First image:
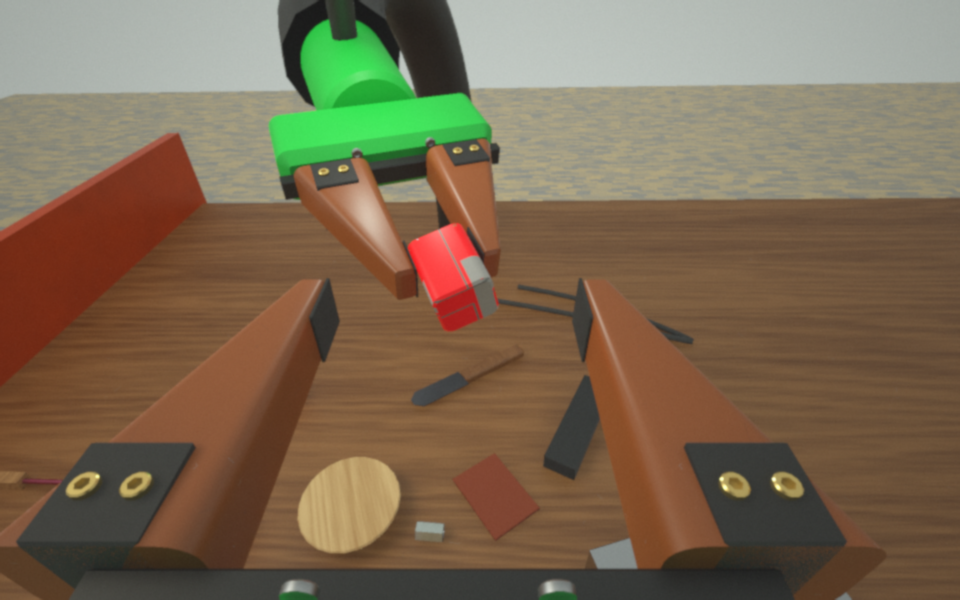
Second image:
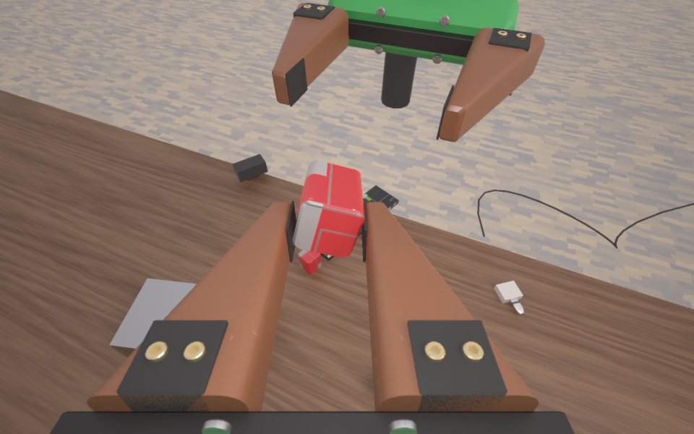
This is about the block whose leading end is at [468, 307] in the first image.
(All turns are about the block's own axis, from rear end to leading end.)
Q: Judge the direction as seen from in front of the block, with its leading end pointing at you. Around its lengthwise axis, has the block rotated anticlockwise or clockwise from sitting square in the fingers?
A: Anticlockwise
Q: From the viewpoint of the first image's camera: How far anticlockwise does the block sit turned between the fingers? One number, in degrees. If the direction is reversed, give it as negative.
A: +16
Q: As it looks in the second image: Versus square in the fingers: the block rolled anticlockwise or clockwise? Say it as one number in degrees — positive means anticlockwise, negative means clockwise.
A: -16
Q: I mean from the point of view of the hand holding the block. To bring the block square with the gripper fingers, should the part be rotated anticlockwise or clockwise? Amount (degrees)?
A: 16° anticlockwise
